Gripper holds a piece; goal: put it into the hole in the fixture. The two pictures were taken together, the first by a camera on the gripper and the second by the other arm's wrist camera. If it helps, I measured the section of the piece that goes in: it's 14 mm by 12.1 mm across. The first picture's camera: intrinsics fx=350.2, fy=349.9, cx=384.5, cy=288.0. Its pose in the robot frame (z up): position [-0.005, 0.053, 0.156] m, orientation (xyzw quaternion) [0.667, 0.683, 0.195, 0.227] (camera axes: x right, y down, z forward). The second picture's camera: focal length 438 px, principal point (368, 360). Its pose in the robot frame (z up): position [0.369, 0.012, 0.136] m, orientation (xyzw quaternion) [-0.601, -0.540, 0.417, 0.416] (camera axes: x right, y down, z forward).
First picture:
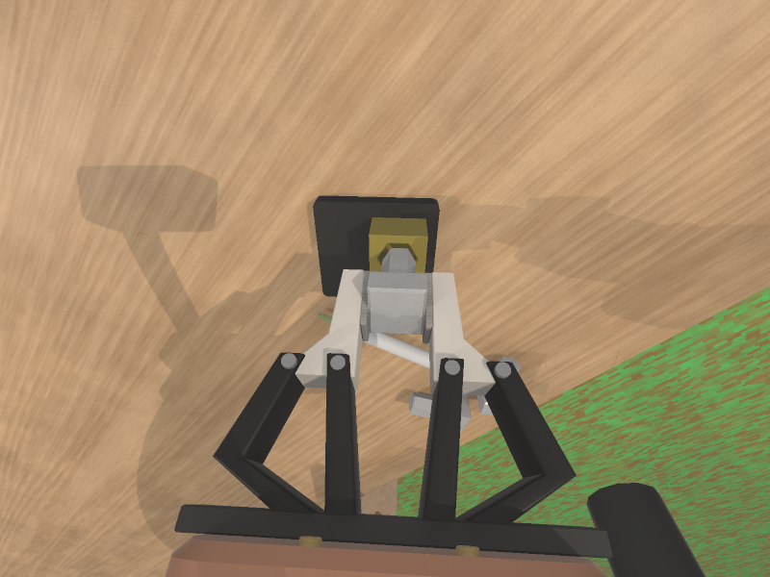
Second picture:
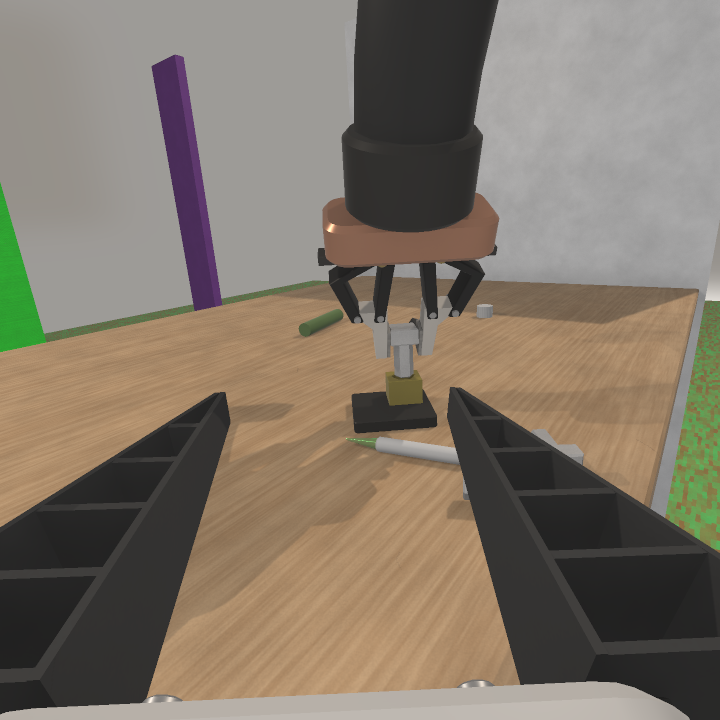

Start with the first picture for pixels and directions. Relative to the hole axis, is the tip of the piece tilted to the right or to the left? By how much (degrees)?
0°
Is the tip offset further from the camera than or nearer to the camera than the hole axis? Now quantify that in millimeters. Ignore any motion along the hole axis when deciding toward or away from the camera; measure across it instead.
0.2 mm further
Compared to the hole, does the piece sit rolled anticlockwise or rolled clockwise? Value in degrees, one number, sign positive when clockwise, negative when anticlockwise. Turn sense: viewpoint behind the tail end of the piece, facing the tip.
0
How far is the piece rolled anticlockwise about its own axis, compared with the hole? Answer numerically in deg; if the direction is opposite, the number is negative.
0
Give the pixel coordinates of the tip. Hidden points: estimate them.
(399, 259)
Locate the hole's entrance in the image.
(397, 259)
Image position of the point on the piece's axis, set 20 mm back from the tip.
(397, 286)
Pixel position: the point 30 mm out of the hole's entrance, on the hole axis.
(395, 301)
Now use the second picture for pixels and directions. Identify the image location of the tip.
(404, 375)
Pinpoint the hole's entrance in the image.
(403, 375)
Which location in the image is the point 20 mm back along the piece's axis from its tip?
(403, 349)
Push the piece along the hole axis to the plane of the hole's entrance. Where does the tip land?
(404, 375)
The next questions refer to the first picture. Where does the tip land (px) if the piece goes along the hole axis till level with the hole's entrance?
(399, 259)
